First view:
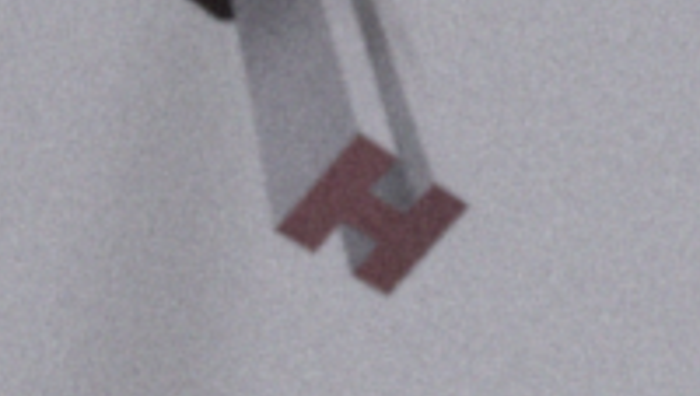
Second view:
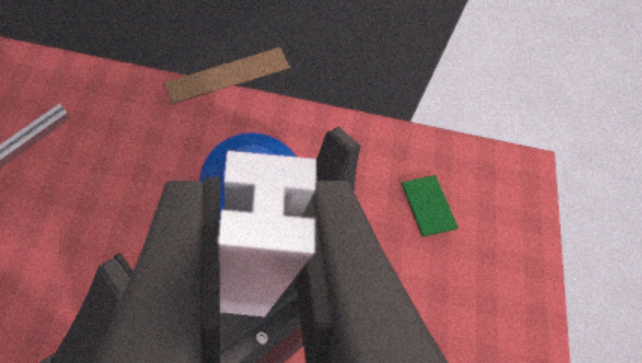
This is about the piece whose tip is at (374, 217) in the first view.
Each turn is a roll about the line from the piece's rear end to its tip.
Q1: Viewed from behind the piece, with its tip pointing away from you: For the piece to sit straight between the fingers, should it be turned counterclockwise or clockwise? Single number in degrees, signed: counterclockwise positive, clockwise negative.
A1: +5
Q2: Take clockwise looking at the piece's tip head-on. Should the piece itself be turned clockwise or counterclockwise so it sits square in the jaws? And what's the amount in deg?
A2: 5° clockwise
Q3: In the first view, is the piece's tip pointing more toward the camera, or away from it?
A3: toward
